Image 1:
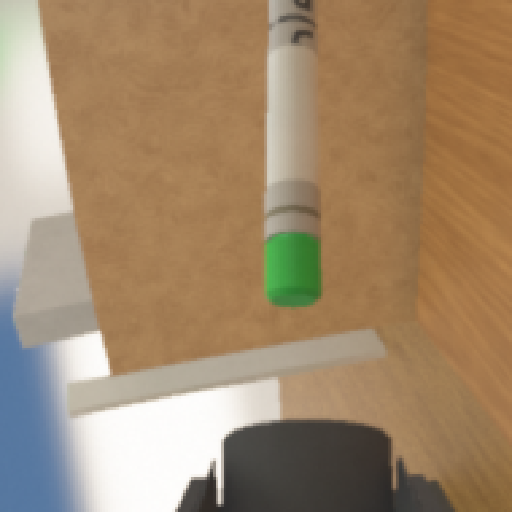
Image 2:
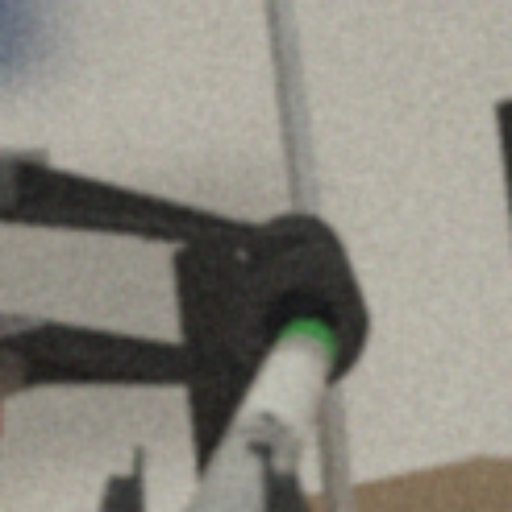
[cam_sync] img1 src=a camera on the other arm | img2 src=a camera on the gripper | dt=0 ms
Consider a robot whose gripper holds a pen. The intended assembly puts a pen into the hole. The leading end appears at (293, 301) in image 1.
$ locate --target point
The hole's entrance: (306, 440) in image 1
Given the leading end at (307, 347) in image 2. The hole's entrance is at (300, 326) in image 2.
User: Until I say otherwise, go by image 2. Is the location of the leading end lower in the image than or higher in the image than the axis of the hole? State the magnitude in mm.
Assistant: higher, 2 mm
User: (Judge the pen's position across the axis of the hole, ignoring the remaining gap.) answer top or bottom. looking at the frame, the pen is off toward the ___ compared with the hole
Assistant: top
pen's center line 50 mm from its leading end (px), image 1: (293, 65)
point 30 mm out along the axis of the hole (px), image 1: (305, 273)
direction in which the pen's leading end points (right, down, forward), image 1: [0.00, 0.99, -0.15]
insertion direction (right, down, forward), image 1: [0.00, 0.96, -0.28]
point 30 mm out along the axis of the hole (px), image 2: (304, 367)
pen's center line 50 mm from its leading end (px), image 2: (265, 443)
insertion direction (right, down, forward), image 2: [0.07, -0.28, 0.96]
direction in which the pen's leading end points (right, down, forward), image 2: [0.20, -0.28, 0.94]
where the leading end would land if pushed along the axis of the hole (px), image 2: (304, 315)
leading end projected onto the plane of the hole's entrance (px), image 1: (293, 441)
